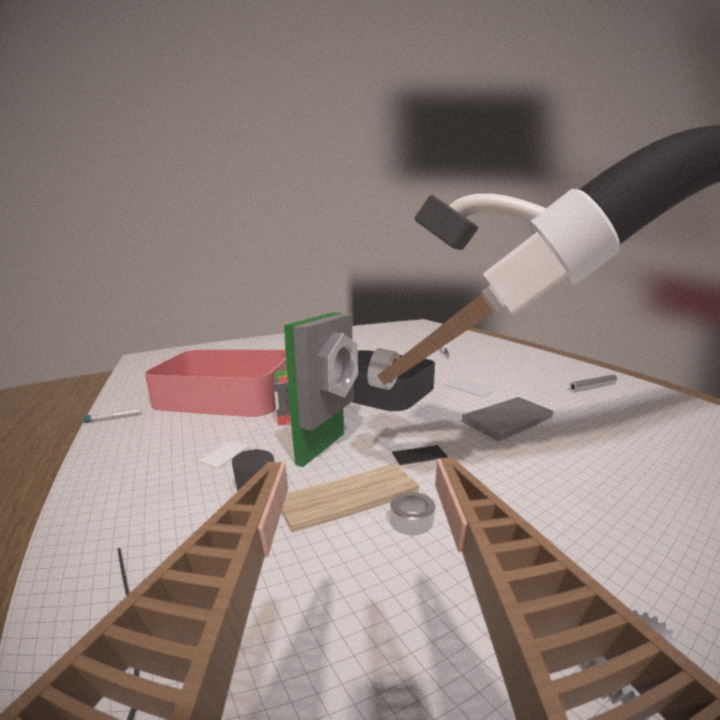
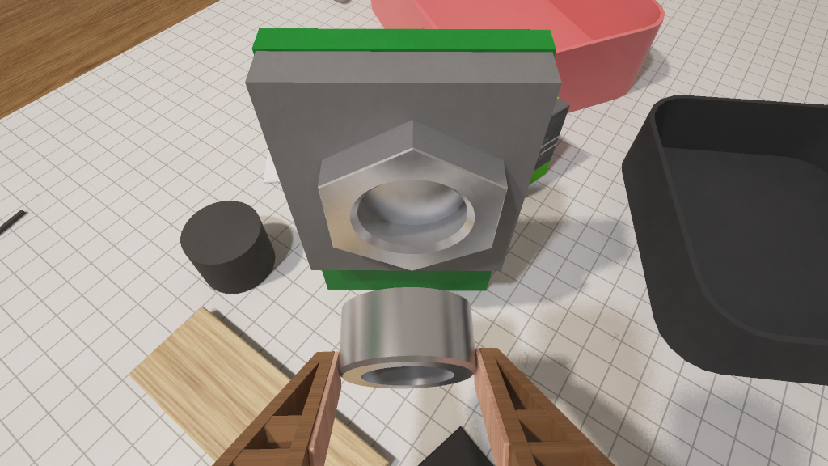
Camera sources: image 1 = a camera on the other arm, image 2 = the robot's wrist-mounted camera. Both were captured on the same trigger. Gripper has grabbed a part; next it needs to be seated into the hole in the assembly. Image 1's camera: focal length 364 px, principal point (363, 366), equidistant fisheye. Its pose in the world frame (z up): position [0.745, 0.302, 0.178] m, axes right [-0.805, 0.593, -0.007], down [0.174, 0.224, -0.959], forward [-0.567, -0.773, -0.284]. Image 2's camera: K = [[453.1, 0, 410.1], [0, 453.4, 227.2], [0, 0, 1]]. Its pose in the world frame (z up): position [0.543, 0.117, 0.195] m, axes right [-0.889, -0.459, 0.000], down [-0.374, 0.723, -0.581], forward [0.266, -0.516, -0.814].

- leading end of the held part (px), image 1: (375, 366)
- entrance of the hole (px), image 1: (344, 366)
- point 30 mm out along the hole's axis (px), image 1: (375, 370)
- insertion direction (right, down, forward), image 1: [-0.89, -0.12, 0.43]
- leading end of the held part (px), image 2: (406, 311)
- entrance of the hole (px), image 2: (412, 221)
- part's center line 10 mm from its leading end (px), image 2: (407, 351)
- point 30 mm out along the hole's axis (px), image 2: (412, 314)
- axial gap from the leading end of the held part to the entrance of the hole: 30.9 mm
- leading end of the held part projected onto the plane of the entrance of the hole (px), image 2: (407, 212)
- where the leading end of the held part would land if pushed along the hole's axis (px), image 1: (343, 362)

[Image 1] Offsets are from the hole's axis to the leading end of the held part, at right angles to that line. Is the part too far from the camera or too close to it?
Too close to the camera, by 2.6 mm.

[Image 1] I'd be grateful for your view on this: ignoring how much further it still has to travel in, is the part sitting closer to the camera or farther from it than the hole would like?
closer

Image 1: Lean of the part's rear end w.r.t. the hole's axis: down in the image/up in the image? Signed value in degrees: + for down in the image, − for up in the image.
5

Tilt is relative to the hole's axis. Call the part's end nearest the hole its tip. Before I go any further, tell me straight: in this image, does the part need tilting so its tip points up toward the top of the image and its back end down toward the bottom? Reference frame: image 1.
No

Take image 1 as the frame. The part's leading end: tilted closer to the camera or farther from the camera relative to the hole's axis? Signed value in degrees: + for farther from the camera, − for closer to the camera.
-4

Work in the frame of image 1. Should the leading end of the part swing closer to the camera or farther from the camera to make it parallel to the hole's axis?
farther

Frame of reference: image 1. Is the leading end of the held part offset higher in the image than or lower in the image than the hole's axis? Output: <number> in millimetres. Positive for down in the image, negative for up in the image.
-3.5
